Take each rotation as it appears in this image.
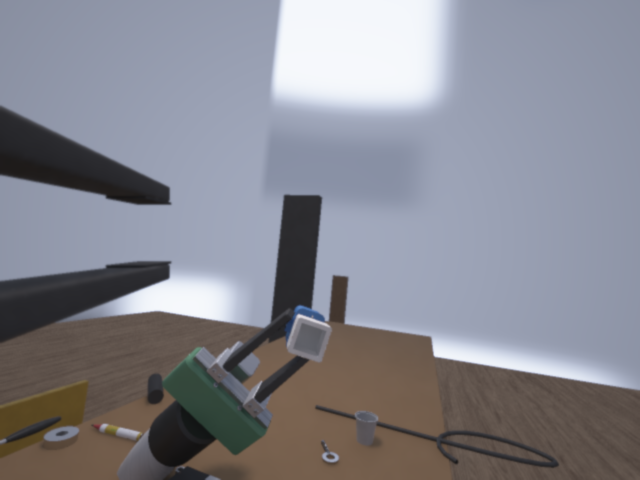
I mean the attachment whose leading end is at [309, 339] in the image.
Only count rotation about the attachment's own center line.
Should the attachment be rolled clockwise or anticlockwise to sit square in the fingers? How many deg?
clockwise, 26°
